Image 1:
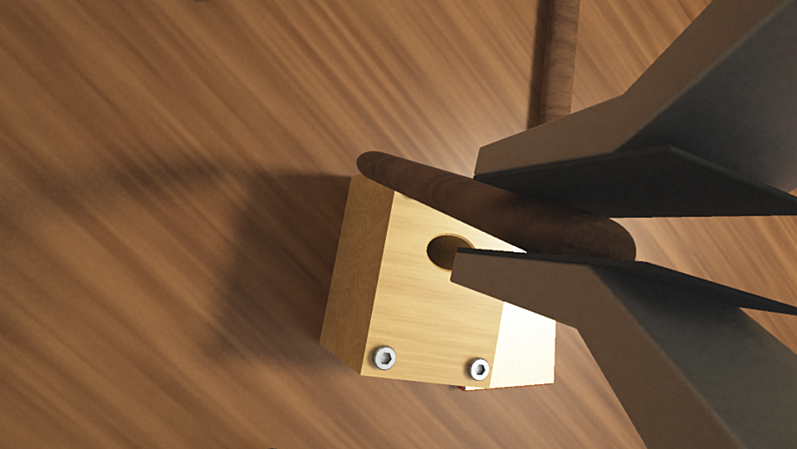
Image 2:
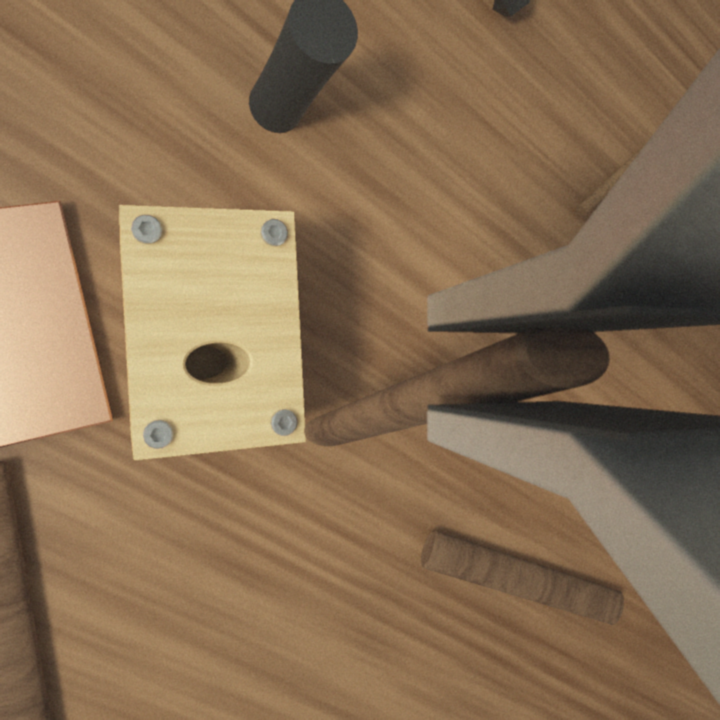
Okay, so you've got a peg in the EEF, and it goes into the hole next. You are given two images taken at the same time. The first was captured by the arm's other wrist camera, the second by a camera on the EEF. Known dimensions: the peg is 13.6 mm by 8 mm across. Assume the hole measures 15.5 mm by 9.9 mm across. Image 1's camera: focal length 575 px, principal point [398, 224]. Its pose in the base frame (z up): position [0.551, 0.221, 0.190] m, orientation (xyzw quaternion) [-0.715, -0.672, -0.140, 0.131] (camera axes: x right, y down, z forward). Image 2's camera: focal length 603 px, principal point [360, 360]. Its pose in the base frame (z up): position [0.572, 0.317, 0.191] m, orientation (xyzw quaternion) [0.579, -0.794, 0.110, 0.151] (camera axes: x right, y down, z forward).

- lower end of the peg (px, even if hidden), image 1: [379, 166]
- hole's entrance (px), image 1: [451, 252]
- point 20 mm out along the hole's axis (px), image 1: [488, 256]
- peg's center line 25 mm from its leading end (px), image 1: [411, 178]
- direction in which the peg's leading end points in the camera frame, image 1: [-0.33, -0.20, 0.92]
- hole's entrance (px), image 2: [218, 363]
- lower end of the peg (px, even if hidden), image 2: [328, 430]
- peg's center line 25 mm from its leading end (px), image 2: [364, 419]
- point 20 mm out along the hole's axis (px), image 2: [232, 363]
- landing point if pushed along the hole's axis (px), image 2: [327, 430]
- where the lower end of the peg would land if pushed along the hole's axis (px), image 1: [378, 167]
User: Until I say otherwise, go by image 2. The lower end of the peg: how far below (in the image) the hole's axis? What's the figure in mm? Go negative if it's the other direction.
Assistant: 17.3
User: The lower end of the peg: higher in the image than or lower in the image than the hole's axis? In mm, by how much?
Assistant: 17.3 mm lower
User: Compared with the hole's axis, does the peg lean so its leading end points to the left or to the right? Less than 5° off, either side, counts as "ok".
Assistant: ok
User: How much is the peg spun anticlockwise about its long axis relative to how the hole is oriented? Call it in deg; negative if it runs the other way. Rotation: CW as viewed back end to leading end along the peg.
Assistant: -3
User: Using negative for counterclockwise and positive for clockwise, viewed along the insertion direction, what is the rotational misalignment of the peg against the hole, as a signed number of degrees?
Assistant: +3°
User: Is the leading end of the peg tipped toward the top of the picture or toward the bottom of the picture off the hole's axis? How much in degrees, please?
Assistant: 12° down
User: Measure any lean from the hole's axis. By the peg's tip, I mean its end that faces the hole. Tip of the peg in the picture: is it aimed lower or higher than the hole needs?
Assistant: lower
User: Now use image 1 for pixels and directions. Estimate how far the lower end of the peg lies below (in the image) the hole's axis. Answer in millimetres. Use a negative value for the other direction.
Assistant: -24.8
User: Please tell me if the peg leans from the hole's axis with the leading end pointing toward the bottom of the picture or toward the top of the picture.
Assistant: up
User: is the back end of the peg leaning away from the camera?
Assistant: no
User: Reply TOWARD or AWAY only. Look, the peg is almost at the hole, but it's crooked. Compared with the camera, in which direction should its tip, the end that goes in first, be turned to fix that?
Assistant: TOWARD
